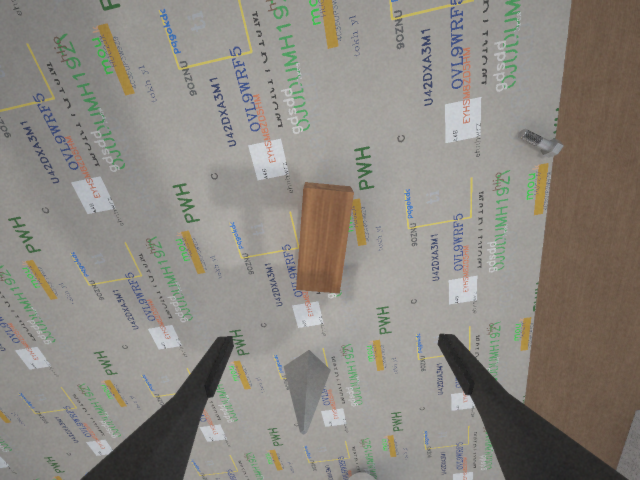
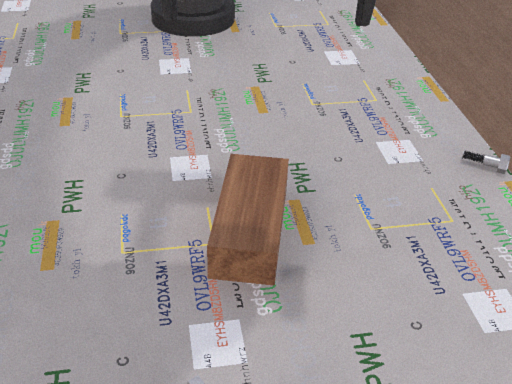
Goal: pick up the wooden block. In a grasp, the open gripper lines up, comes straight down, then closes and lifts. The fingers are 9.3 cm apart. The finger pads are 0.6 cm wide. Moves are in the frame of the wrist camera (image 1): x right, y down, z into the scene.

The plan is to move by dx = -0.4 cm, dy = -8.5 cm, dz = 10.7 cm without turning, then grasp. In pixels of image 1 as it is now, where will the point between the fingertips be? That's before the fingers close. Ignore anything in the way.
(323, 192)

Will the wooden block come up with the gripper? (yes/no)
yes
